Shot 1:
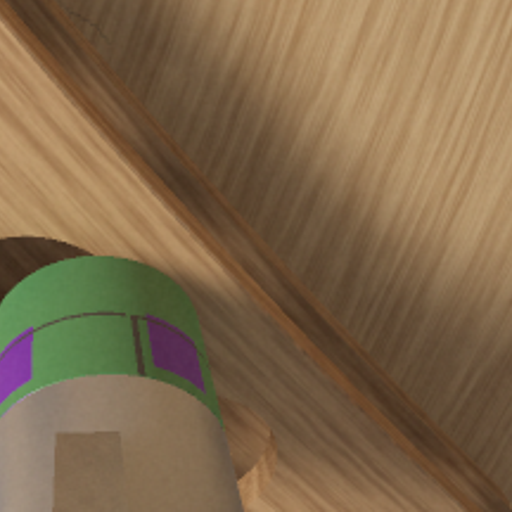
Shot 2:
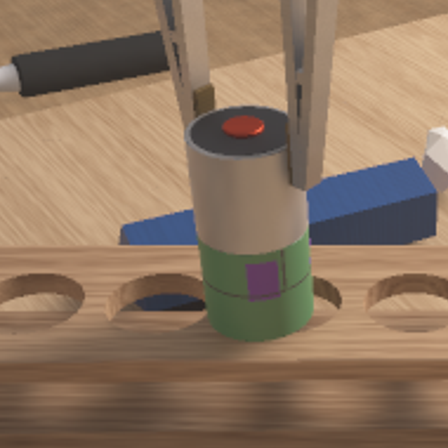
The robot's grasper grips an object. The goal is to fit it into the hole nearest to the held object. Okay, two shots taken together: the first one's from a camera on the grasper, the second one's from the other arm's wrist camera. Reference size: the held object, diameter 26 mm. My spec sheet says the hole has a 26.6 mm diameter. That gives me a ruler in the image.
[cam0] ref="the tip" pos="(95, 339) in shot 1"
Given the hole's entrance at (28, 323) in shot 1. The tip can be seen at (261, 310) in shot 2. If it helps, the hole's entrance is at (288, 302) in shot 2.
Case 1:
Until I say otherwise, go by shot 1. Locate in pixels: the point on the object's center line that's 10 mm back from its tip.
(99, 385)

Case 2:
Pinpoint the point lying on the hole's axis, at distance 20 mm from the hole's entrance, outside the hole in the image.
(23, 419)

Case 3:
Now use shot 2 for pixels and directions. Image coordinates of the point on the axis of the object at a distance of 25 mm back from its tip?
(252, 225)

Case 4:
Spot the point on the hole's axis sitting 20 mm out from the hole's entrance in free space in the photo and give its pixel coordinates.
(284, 234)

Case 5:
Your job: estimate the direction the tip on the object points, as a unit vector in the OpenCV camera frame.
[-0.04, 0.82, 0.58]

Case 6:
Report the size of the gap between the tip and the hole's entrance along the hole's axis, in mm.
1.3

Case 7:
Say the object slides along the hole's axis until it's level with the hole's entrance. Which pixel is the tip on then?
(261, 314)

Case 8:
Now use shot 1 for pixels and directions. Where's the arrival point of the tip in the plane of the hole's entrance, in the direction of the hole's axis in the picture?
(95, 333)

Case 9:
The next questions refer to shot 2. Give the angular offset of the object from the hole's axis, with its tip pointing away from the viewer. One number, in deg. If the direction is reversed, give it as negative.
+1

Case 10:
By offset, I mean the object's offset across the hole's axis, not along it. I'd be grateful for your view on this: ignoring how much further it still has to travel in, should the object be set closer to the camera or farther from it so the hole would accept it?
farther

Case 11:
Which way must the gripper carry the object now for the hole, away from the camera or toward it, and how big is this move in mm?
Away from the camera, 4.7 mm.
